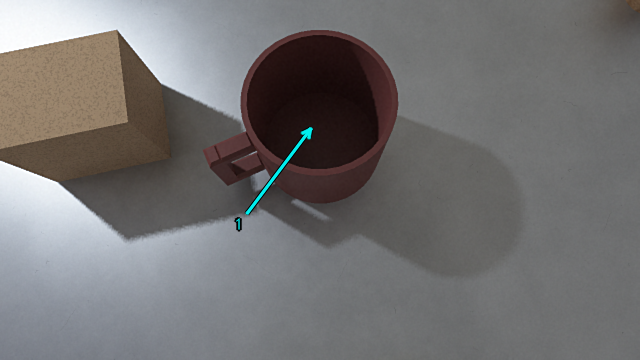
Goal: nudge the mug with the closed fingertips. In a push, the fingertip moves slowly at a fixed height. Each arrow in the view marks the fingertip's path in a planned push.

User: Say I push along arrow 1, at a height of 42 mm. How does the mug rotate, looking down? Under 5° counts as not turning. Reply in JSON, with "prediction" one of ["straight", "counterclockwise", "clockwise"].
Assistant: {"prediction": "straight"}
